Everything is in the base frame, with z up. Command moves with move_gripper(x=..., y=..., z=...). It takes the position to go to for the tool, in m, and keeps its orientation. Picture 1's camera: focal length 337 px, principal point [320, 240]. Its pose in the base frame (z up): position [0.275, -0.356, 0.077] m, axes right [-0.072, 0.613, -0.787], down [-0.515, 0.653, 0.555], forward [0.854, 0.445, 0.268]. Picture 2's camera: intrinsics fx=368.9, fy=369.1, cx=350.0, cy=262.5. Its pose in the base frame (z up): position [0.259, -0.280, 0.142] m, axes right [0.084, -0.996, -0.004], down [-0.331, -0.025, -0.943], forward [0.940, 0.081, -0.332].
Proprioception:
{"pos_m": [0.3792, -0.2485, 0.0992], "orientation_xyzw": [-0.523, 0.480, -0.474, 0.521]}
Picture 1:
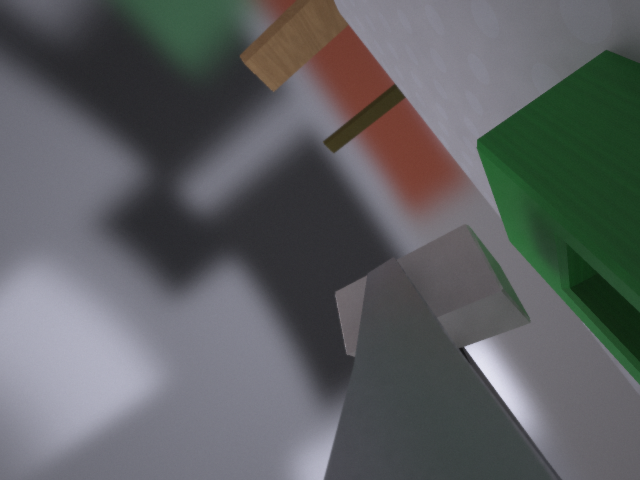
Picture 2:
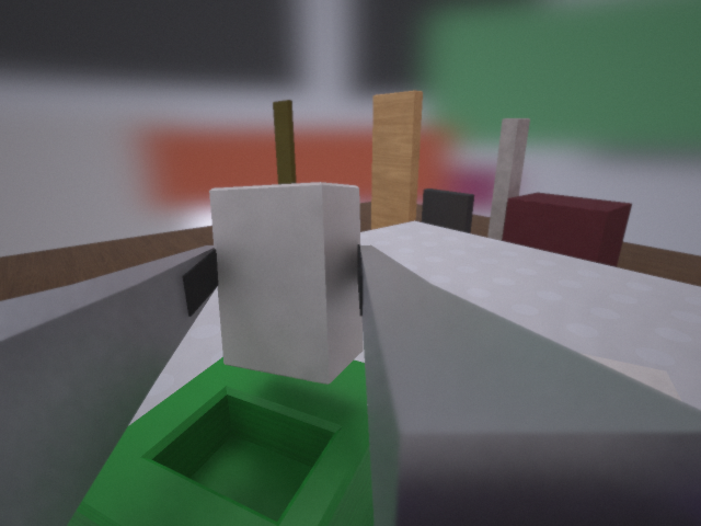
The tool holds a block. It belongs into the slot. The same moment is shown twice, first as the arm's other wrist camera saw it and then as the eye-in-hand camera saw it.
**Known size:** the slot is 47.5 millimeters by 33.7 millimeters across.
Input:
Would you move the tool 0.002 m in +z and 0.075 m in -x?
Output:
move_gripper(x=0.3042, y=-0.2485, z=0.1012)
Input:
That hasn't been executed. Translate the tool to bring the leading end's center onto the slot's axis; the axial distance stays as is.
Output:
move_gripper(x=0.3584, y=-0.2360, z=0.0992)
